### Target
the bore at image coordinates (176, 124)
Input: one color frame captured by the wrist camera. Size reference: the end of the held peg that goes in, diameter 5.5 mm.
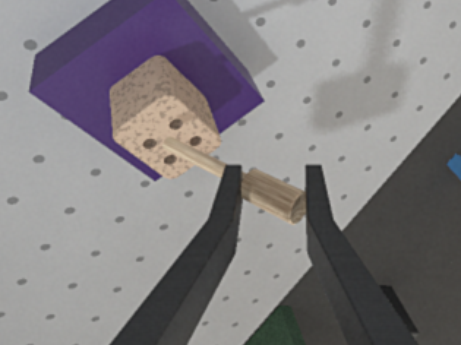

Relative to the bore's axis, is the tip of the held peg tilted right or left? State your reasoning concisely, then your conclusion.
Tip at (168, 143)
50 mm back along its center line: (260, 188)
If it were straight, that would be at (191, 244)
The difference has a component of 81.3 px right
At about 3.07 px/mm, that's 81.3 / 3.07 = 26.5 mm
Its rear end leans asin(26.5 / 50) = 32° that way, so its tip points left
Answer: Left

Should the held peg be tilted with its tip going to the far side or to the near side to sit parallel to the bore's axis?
Near side
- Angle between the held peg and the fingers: 53 deg
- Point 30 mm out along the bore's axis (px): (188, 173)
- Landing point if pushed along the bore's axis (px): (164, 125)
